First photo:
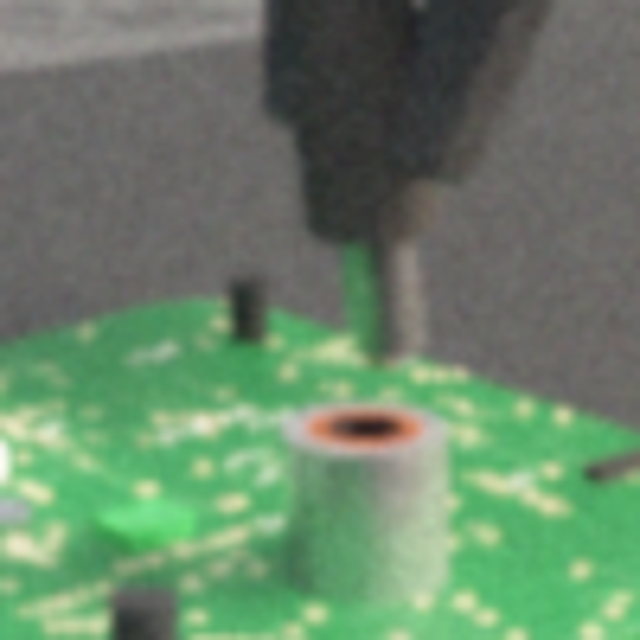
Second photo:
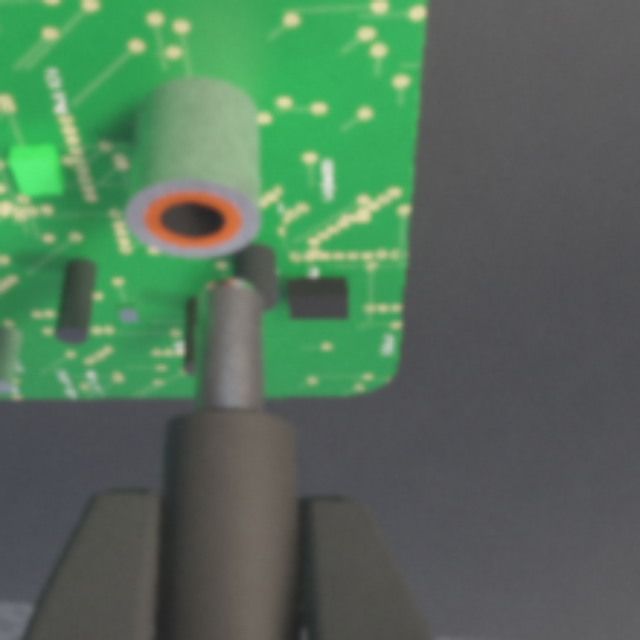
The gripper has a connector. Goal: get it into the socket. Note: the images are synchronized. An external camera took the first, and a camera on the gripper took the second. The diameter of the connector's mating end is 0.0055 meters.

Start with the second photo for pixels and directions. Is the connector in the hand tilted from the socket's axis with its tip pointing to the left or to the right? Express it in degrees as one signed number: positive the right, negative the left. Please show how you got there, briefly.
Tip at (230, 288)
20 mm back along its center line: (228, 569)
If it were straight, that would be at (228, 560)
The difference has a component of 0.8 px to the right
At about 14.47 px/mm, that's 0.8 / 14.47 = 0.1 mm
Its back end leans asin(0.1 / 20) = 0° that way
Answer: 0
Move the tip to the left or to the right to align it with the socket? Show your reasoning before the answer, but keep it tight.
Tip at (230, 288), socket at (192, 220)
Gap along the axis ≈ 6.5 mm
Pushed straight in, it lands at (230, 222)
Its miss has a component of 38.0 px to the right
Scale that way ≈ 10.94 px/mm
Offset = 38.0 / 10.94 = 3.5 mm
Answer: Left
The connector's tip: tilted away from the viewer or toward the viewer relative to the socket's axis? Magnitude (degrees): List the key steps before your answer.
If it were straight, the connector would be seen about 61° from end-on
It's seen about 68° from end-on
Its back end leans 68 - 61 = 7° away from the viewer, so its tip points toward the viewer
Answer: Toward, 7°
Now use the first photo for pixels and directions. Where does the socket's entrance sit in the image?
(364, 428)
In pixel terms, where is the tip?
(390, 358)
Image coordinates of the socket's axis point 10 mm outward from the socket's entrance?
(363, 302)
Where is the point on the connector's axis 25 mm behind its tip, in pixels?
(352, 42)
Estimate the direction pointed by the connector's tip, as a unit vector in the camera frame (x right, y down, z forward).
[0.03, 0.87, 0.48]
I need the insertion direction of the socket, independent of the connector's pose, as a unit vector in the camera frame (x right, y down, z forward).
[-0.06, 0.92, 0.40]
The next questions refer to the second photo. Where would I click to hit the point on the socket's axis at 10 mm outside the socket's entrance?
(188, 325)
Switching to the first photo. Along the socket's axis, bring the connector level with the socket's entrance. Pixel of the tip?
(391, 441)
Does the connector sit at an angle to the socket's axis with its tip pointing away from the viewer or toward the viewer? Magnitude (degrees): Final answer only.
Away, 5°
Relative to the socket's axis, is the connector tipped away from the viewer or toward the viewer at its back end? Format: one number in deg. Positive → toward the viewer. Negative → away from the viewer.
5
